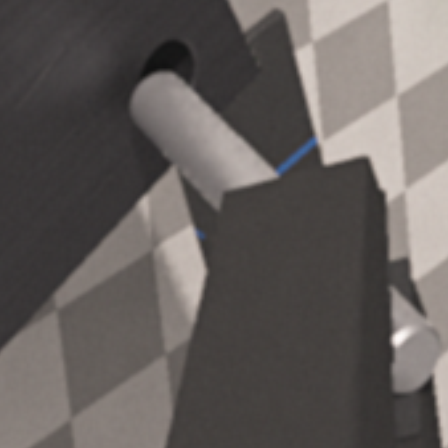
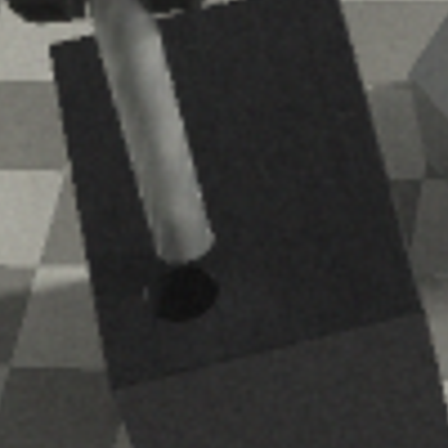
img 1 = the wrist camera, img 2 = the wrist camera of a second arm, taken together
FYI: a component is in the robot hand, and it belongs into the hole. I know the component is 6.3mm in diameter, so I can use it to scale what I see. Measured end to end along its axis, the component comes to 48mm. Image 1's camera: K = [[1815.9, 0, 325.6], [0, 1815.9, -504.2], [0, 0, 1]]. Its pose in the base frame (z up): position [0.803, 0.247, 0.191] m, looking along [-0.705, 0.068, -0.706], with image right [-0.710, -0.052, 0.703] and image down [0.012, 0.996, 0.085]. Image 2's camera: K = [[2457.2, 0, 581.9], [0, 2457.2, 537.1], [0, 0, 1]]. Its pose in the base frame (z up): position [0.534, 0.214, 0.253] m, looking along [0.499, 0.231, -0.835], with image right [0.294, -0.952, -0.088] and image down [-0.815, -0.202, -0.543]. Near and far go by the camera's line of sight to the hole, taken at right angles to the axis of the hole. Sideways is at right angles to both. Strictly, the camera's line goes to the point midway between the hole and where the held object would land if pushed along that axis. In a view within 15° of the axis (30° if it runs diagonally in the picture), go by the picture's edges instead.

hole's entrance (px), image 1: (168, 76)
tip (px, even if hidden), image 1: (155, 98)
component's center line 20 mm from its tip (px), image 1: (248, 193)
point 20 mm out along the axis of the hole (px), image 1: (297, 138)
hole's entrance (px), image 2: (181, 292)
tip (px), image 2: (185, 248)
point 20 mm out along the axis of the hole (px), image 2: (138, 171)
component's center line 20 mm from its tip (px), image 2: (143, 94)
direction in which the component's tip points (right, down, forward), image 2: [0.11, 0.73, 0.68]
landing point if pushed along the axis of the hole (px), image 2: (190, 264)
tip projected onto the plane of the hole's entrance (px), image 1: (139, 90)
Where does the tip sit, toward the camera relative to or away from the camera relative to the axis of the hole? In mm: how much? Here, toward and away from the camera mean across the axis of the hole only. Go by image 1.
3 mm toward
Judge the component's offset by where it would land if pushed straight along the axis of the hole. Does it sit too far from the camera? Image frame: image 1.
No.
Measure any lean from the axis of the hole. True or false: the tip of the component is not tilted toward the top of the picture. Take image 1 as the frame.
False
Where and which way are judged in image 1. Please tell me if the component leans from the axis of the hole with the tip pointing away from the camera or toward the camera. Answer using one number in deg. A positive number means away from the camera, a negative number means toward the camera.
8.1
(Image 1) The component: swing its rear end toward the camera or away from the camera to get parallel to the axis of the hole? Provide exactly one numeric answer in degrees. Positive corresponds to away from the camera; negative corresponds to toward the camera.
8.1
